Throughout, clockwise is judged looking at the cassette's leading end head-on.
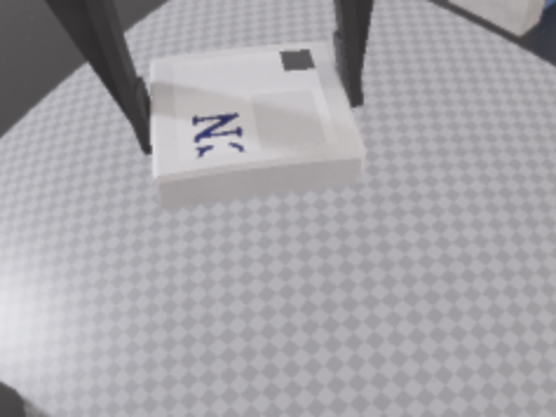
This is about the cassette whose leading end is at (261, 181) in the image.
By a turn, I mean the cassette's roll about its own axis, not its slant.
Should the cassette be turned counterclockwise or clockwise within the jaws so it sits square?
counterclockwise
